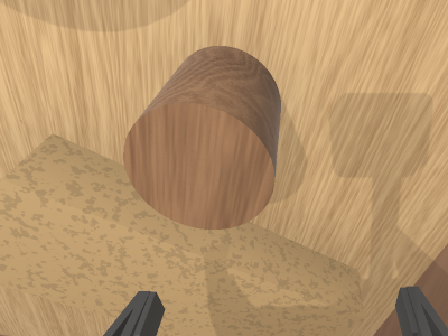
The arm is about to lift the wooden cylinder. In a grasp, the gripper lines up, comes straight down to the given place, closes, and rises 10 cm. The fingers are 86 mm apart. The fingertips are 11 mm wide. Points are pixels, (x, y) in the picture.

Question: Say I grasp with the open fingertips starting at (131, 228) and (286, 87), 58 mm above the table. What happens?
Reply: It's held firmly, and lifts cleanly.
